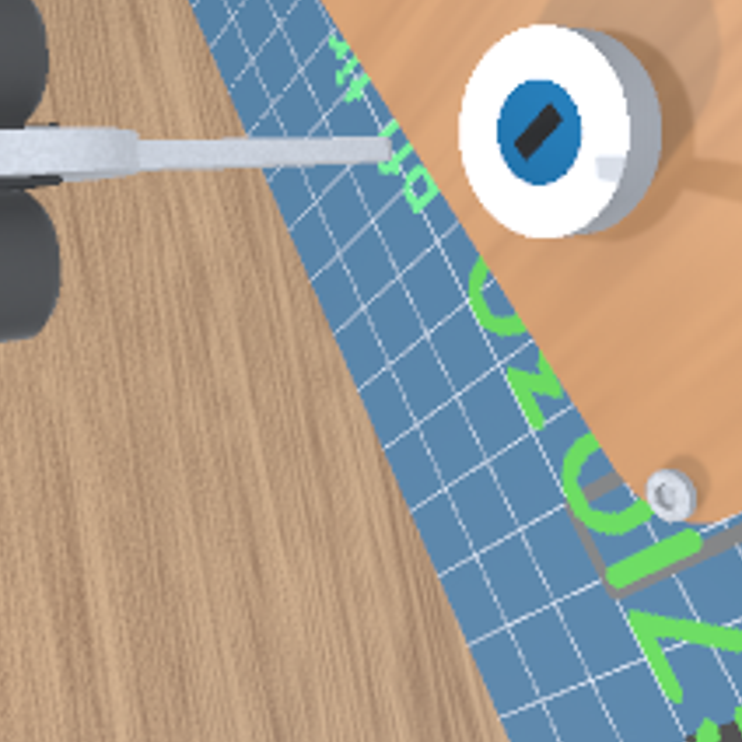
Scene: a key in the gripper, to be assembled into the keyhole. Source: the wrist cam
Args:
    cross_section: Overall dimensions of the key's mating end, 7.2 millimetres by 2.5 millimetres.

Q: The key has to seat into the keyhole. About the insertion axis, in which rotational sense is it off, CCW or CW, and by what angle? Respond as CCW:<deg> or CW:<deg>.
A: CW:36
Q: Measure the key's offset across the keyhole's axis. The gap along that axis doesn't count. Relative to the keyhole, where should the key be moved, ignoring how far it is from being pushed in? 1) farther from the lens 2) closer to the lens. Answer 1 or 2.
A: 2
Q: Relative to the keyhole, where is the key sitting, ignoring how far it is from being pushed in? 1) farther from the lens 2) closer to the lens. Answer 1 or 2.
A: 1
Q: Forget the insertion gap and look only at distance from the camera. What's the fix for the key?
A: Move it toward the camera.
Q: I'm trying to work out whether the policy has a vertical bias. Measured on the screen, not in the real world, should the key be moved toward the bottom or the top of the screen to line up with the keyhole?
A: Top
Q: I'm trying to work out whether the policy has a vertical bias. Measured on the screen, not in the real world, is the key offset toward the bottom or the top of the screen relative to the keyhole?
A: Bottom
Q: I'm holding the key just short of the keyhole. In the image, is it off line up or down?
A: down
